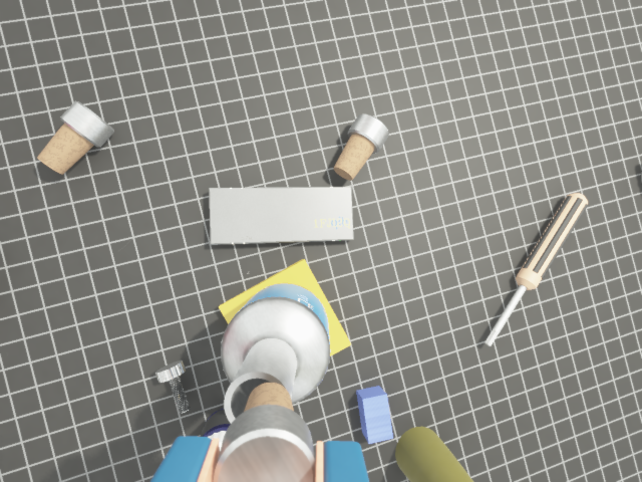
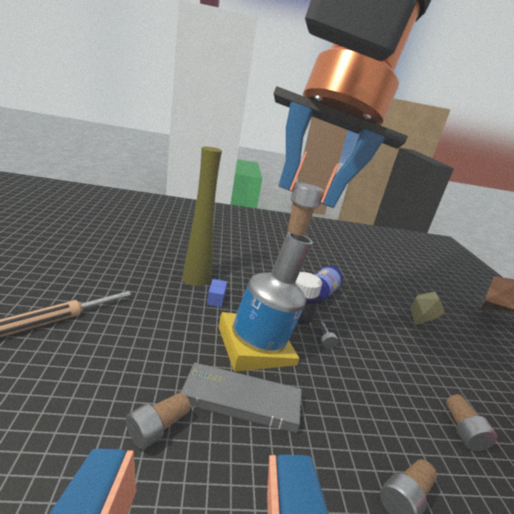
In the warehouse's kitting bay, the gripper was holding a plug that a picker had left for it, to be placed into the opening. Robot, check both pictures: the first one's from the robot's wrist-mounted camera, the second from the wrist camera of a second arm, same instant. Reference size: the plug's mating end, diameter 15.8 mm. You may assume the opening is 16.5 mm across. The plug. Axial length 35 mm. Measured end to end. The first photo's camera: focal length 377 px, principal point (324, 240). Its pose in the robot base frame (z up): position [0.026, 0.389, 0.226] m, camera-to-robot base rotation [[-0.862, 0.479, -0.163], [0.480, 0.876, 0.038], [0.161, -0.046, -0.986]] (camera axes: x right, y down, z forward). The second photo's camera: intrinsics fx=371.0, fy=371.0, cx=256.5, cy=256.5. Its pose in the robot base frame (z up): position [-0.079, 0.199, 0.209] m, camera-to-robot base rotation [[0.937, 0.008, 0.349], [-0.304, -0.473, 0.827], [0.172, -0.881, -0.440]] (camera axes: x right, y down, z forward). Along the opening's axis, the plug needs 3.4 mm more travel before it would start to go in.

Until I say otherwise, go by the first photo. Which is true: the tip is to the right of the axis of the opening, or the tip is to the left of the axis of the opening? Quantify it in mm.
Right, 3.6 mm
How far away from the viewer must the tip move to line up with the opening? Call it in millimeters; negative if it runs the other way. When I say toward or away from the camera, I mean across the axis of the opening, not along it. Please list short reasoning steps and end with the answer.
The first photo: tip at (269, 403), opening at (256, 404)
The second photo: tip at (296, 232), opening at (300, 237)
Let g be the gap along the axis, d the offset away from the first photo's camera, and s the offset to the right in the first photo
s ≈ 3.6 mm
In the first photo it looks -1.2 mm out along the axis: 0.45 g + 0.89 d - 0.03 s = -1.2
In the second photo it looks 2.7 mm out along the axis: 0.96 g + 0.28 d + 0.07 s = 2.7
Solving: g = 3.4 mm, d = -3.0 mm
Answer: 3.0
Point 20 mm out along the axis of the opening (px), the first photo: (244, 440)
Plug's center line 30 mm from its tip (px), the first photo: (266, 466)
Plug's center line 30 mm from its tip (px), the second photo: (307, 193)
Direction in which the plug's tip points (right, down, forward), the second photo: [-0.22, 0.90, 0.36]
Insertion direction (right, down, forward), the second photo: [-0.33, 0.87, 0.37]
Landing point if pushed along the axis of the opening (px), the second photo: (294, 236)
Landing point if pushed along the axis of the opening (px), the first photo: (270, 398)
